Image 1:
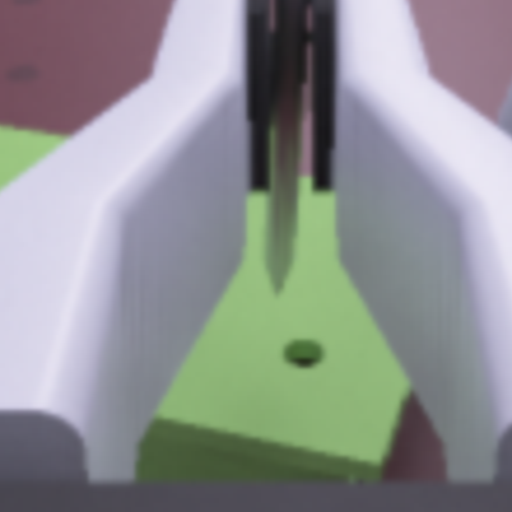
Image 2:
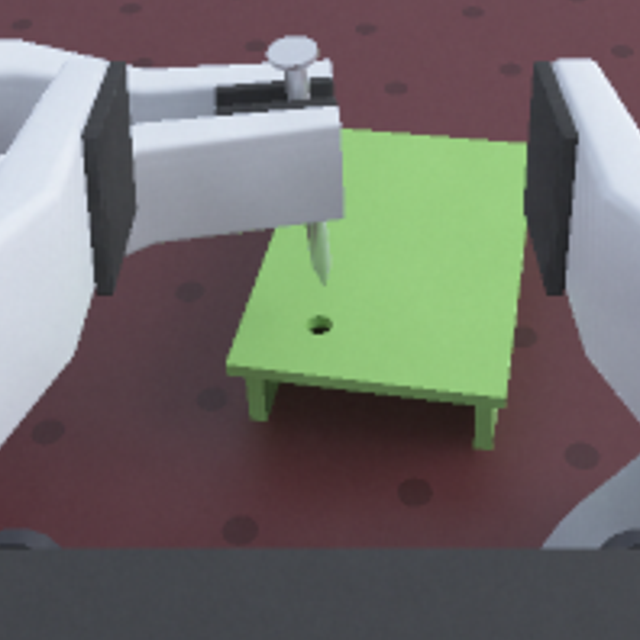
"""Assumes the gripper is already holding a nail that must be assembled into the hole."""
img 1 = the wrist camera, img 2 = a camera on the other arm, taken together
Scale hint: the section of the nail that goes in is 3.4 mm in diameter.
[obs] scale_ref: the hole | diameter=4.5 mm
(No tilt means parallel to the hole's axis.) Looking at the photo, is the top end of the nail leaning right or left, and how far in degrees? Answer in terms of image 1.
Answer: Right, 2.7°
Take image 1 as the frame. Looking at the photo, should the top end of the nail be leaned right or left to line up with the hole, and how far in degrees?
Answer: Left, 2.7°
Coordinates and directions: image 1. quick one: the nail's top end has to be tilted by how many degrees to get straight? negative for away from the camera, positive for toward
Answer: -3.2°
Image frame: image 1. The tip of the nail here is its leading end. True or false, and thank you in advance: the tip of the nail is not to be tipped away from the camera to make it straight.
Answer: True
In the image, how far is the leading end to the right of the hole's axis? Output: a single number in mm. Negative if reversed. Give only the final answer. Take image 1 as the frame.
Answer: -2.8
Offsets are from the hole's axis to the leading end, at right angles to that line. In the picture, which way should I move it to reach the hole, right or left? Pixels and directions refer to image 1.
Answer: right
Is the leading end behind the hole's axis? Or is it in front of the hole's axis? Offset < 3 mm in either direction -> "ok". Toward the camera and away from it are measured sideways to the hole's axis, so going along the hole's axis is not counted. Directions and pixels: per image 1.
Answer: ok
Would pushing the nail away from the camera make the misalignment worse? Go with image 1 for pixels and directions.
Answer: Yes
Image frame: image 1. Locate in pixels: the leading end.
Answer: (277, 295)
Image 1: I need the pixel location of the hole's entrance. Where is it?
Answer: (303, 353)
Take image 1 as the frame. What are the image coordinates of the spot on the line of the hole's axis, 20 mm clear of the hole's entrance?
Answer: (304, 193)
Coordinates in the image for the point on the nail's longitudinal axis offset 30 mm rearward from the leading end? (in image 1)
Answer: (290, 50)
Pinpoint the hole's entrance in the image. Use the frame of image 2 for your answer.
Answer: (319, 325)
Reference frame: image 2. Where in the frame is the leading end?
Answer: (324, 285)
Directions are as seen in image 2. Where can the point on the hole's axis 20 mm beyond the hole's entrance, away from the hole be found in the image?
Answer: (313, 235)
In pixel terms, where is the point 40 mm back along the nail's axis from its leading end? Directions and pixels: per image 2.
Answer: (298, 99)
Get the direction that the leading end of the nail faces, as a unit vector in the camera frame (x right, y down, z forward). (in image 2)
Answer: [0.09, 0.80, 0.60]
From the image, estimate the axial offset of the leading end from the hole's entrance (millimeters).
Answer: 6.4 mm
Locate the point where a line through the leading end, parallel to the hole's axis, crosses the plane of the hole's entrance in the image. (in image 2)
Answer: (326, 312)
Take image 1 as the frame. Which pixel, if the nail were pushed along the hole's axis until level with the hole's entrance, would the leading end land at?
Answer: (277, 344)
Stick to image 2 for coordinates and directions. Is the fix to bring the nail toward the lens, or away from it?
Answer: Toward the lens, 2.9 mm.
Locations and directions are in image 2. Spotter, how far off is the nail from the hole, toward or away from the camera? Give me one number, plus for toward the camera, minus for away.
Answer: -2.9 mm
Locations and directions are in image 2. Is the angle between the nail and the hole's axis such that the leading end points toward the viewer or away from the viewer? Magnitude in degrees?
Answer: Away, 2.8°
